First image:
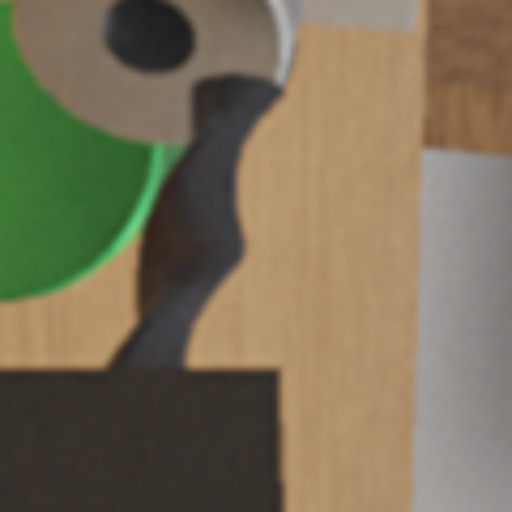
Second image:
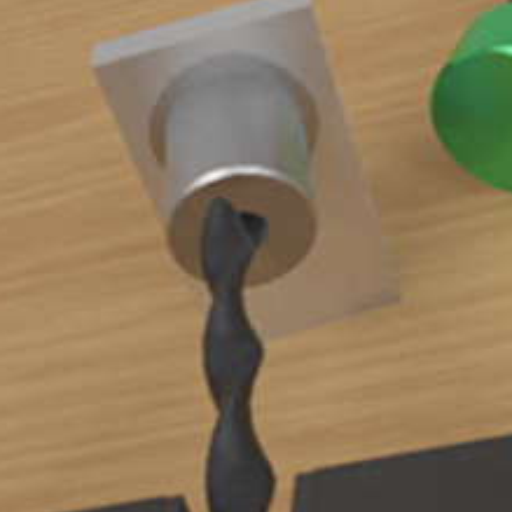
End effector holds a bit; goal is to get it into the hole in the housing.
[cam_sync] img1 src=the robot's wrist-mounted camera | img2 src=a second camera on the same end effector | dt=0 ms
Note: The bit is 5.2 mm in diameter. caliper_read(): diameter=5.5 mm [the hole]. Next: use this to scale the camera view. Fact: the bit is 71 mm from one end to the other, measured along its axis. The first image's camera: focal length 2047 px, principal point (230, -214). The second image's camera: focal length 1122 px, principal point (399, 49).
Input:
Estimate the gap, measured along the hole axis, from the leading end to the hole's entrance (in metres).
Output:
0.004 m

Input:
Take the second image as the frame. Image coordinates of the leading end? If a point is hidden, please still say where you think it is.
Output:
(226, 216)

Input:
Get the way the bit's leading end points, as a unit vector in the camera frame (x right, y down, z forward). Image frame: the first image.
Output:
[0.18, -0.48, 0.86]

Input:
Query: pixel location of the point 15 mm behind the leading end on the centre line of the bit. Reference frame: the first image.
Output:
(180, 286)

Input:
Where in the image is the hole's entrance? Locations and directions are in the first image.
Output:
(148, 35)

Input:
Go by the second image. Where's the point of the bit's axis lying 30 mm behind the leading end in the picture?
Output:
(240, 470)

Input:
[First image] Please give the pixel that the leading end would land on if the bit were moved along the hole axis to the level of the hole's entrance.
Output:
(252, 42)

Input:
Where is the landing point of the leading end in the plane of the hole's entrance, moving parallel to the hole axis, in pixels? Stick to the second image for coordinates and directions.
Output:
(224, 189)

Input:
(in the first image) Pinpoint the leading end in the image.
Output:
(238, 90)

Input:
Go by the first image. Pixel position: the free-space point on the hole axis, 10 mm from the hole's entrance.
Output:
(106, 149)

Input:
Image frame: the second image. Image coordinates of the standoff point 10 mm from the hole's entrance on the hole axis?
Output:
(247, 299)

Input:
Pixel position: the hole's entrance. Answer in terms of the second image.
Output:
(242, 232)

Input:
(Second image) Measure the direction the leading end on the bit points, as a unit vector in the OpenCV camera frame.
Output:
[-0.17, -0.49, 0.85]

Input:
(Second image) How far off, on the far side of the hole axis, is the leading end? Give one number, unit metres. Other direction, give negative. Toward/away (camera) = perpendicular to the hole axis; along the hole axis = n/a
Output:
-0.006

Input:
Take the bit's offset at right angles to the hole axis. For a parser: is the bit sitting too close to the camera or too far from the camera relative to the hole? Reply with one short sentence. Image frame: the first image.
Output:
It is too close to the camera.
